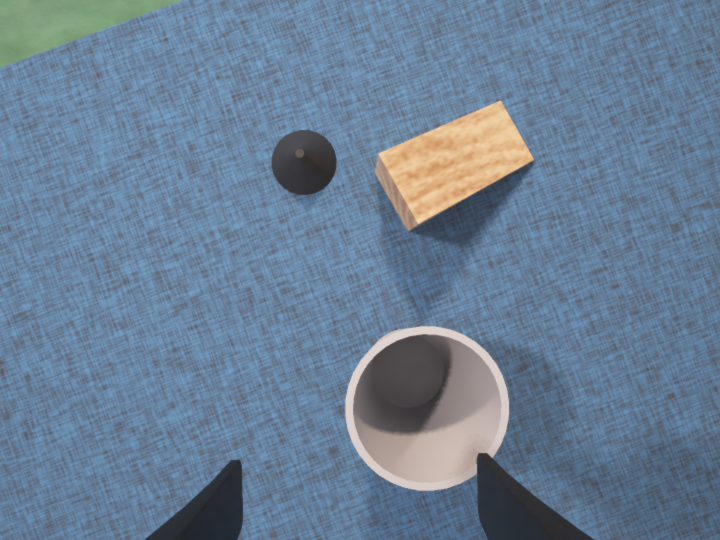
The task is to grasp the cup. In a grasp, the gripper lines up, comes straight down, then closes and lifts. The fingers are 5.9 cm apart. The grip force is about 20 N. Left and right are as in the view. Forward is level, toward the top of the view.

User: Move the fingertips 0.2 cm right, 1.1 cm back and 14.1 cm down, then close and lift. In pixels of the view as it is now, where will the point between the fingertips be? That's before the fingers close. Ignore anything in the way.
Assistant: (360, 393)

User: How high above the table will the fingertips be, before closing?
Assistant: 4.5 cm

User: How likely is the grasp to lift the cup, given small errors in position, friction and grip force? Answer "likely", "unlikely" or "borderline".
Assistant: likely

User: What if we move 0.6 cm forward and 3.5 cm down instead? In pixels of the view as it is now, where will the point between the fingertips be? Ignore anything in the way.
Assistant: (359, 422)

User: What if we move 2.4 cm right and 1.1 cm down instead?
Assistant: (446, 469)

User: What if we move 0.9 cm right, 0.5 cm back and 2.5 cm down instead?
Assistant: (388, 469)

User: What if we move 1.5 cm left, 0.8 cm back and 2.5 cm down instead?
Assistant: (309, 477)

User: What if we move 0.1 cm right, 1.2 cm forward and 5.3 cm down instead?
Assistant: (361, 390)

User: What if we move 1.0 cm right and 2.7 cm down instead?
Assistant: (392, 449)

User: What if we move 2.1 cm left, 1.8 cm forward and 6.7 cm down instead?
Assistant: (304, 364)
